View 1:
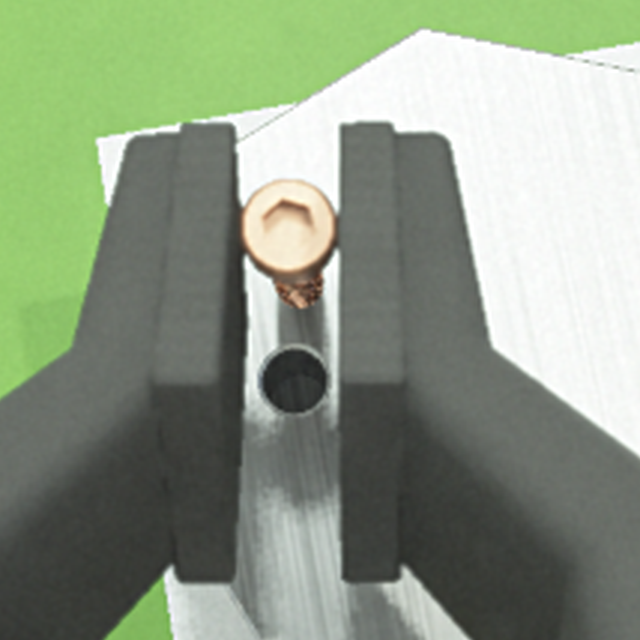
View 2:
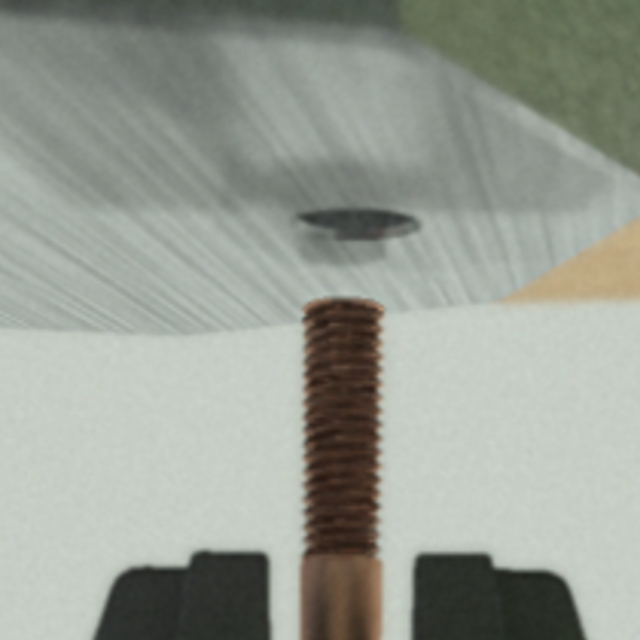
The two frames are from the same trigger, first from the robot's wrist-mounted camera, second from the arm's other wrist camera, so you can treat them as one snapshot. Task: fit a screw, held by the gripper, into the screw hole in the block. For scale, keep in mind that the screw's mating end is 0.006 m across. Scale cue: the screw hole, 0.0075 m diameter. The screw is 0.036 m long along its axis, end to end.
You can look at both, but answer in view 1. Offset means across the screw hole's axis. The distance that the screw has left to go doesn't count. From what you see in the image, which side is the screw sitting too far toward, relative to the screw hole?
The right
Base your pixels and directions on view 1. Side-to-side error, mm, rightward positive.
0.7 mm
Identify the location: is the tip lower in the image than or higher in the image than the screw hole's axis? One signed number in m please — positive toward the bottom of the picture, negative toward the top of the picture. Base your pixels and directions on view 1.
-0.0107
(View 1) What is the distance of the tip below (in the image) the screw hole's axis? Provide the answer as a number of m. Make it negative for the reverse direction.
-0.0107
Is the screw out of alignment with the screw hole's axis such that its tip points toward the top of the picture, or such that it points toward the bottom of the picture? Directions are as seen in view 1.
up
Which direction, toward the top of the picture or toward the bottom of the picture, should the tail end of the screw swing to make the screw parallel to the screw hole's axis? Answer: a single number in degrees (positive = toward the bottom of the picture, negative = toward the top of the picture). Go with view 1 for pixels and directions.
-3
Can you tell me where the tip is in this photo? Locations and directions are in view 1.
(299, 282)
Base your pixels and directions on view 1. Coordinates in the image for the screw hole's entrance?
(294, 380)
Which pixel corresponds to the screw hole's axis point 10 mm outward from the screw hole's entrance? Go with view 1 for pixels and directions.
(291, 366)
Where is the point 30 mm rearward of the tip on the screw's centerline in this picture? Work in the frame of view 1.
(290, 235)
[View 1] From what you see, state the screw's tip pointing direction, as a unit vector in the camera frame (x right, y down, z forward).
[0.02, 0.17, 0.99]
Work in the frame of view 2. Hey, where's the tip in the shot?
(343, 306)
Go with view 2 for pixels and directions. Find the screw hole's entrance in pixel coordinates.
(355, 225)
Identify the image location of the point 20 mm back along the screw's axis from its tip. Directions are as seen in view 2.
(341, 592)
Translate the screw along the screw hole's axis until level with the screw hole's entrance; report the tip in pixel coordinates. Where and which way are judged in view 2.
(343, 261)
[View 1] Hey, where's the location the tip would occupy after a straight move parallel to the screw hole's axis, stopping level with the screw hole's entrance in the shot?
(300, 288)
